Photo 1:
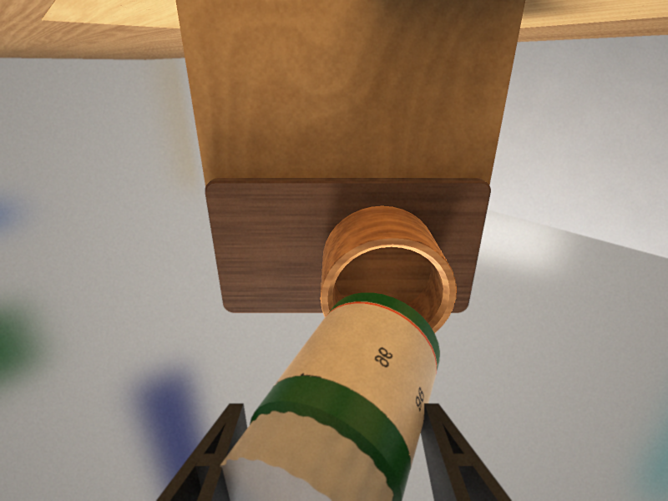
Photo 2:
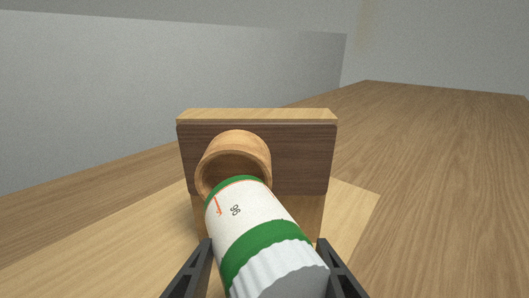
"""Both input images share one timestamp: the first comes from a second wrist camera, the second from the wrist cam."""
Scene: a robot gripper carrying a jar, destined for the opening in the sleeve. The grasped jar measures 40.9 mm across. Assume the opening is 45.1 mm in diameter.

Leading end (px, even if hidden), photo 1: (381, 339)
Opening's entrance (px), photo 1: (388, 299)
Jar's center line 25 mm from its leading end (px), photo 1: (355, 391)
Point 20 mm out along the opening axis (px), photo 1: (395, 330)
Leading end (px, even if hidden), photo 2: (236, 203)
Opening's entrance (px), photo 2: (233, 183)
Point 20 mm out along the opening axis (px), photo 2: (229, 202)
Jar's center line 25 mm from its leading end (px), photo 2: (251, 231)
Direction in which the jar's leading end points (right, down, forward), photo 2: [-0.41, -0.38, 0.83]
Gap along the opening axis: 22.4 mm
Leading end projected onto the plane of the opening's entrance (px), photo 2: (240, 181)
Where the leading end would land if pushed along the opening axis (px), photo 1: (375, 303)
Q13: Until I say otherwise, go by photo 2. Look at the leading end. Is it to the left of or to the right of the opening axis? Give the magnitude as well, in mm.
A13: Right, 4.7 mm
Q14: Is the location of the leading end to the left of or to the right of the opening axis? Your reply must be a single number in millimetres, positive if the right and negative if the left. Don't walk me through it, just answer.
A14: 4.7
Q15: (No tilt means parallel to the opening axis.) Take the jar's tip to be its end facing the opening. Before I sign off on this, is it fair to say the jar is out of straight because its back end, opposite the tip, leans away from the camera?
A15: No
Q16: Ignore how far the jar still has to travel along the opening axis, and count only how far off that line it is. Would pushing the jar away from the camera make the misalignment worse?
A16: No
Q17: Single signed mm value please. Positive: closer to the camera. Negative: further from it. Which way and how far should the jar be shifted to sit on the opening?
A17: -2.9
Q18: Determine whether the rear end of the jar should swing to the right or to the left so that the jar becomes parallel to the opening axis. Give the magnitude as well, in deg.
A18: Left, 23 degrees
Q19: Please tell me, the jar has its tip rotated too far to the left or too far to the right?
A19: Too far to the left.
